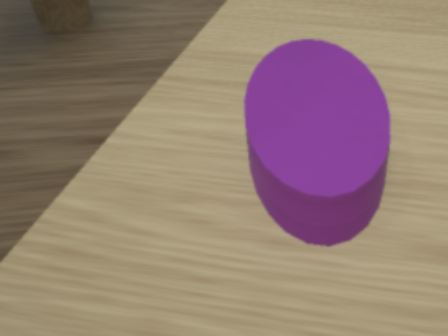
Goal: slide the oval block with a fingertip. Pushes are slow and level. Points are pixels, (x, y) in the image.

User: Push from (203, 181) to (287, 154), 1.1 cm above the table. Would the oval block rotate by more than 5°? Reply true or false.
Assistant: true
